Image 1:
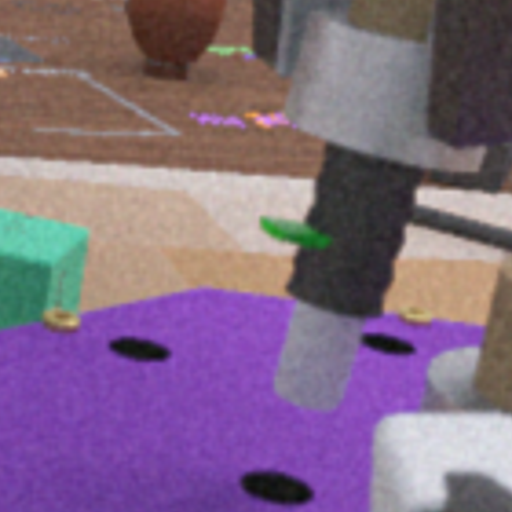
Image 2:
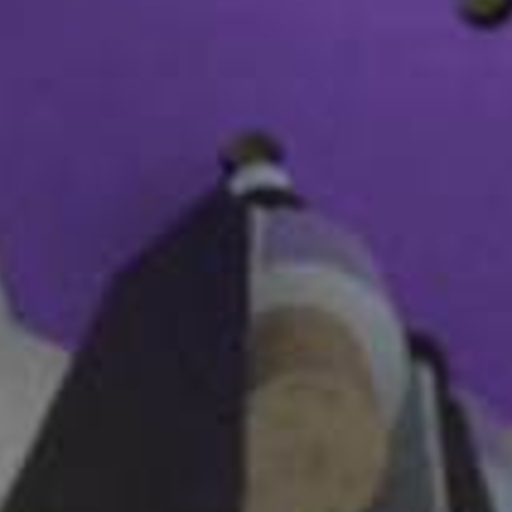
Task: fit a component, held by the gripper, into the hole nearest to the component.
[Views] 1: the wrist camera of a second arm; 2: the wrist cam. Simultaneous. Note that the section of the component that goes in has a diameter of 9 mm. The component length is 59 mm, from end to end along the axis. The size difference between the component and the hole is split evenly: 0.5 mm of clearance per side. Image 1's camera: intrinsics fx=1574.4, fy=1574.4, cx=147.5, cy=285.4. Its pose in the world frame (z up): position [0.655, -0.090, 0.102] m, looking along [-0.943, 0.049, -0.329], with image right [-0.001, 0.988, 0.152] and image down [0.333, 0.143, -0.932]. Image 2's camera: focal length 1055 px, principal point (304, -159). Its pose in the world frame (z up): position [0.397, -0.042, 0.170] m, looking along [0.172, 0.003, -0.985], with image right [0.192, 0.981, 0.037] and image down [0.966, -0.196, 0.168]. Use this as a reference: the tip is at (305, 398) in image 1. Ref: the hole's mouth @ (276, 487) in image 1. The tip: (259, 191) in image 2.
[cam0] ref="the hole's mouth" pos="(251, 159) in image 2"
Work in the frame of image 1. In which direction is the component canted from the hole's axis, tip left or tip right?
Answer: Left

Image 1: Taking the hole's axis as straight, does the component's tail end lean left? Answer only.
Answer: No

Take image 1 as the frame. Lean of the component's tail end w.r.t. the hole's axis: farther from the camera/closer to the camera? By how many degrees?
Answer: 5° farther
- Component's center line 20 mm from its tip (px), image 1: (348, 249)
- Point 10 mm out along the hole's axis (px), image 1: (290, 417)
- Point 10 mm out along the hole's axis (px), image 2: (250, 190)
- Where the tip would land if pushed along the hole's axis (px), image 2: (260, 151)
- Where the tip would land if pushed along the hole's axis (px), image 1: (288, 486)

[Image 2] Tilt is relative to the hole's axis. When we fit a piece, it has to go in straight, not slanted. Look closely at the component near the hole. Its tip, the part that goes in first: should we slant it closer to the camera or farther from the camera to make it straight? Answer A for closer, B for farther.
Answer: A
